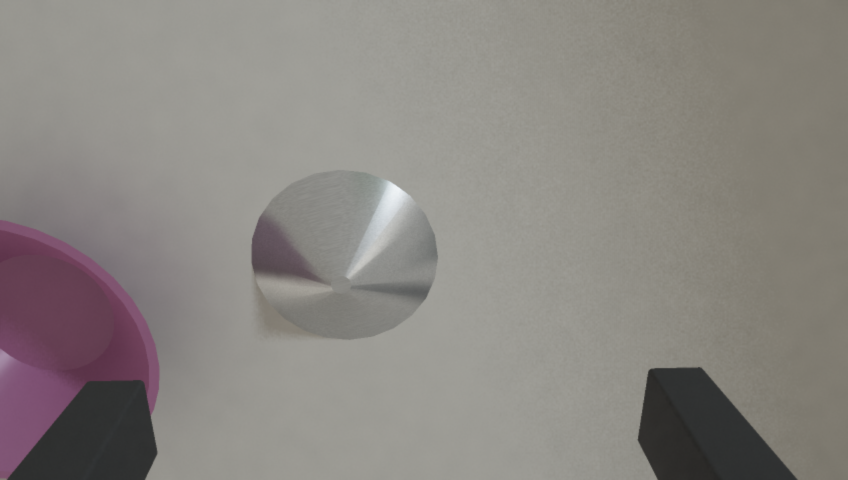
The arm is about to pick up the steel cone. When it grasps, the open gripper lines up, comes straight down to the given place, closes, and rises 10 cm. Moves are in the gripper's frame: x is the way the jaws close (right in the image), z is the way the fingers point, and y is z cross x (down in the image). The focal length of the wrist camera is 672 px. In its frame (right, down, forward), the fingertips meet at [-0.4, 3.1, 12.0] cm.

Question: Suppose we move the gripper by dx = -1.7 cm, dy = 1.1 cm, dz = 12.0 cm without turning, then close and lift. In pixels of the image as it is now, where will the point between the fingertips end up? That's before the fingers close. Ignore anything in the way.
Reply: [349, 224]

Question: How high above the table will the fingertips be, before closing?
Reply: 1.7 cm

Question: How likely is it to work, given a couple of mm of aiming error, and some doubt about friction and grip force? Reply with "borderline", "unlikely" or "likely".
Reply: unlikely
